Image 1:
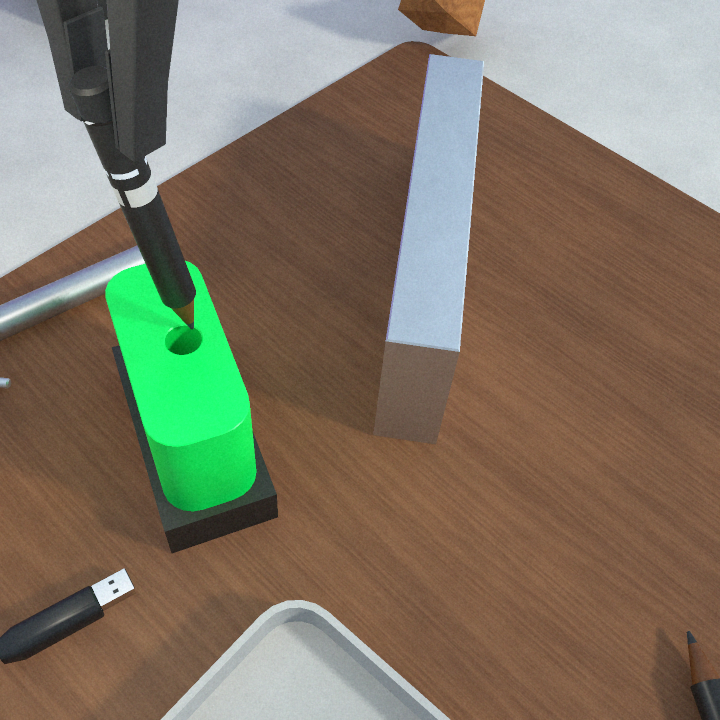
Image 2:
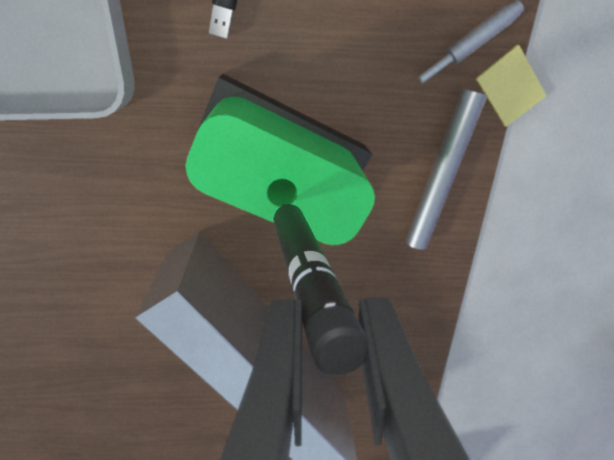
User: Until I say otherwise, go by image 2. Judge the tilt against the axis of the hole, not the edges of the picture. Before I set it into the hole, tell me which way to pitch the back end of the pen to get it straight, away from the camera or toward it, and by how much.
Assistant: Away from the camera by 5°
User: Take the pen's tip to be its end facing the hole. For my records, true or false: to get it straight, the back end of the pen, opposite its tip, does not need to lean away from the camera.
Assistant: False
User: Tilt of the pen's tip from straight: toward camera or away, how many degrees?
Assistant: Away, 5°
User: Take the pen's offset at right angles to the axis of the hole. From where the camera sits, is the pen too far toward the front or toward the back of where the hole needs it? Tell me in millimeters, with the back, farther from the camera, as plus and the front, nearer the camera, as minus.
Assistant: +4.3 mm
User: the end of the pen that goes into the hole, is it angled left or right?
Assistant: left
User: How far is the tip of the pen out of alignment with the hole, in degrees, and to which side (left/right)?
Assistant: 6 degrees, left
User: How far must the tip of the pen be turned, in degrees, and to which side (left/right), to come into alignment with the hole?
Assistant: 6 degrees, right
